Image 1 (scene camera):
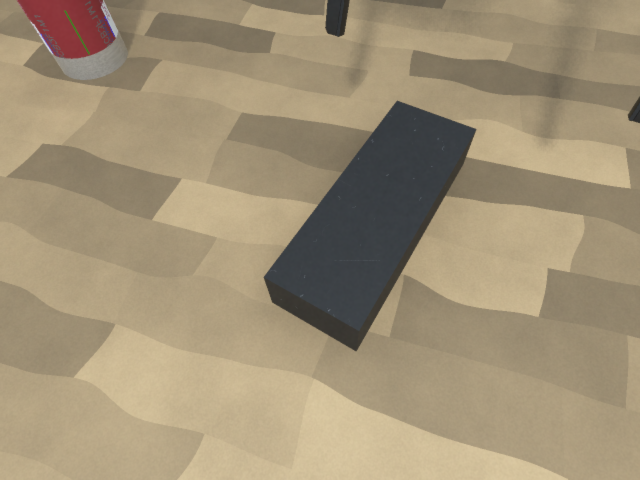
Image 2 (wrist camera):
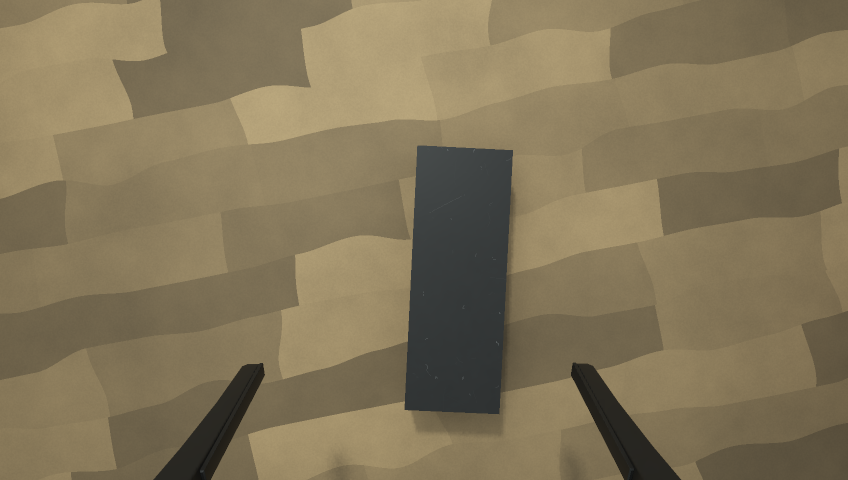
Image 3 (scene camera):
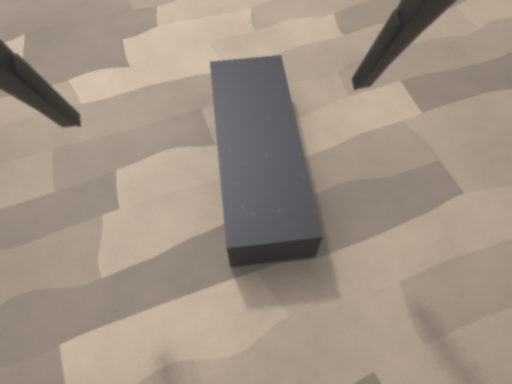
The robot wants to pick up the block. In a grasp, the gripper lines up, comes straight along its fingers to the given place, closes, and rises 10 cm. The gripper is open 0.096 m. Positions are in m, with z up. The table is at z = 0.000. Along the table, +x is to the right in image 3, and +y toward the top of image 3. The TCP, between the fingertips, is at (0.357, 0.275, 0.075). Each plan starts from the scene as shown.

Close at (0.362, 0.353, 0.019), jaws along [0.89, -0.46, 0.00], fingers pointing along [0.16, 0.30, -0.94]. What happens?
It slips out as the fingers close.

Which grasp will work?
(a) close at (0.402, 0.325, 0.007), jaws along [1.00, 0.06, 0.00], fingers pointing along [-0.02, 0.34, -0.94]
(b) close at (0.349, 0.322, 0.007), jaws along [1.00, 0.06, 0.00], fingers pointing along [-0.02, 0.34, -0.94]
(b)

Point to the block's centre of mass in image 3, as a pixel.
(258, 151)

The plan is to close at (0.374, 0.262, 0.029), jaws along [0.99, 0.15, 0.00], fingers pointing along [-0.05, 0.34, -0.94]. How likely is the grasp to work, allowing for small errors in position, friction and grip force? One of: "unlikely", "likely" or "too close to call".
unlikely

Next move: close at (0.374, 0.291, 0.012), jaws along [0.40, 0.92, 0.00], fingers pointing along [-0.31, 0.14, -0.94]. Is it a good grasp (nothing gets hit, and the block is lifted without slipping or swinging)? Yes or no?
No

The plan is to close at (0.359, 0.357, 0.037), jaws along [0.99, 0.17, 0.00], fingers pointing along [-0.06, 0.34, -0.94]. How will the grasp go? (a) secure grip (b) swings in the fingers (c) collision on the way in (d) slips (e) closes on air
e

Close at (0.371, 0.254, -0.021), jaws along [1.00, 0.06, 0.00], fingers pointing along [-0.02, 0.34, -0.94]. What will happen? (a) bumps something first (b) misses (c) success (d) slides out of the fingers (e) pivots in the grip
a

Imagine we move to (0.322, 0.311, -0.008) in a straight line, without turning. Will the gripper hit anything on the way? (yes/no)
yes
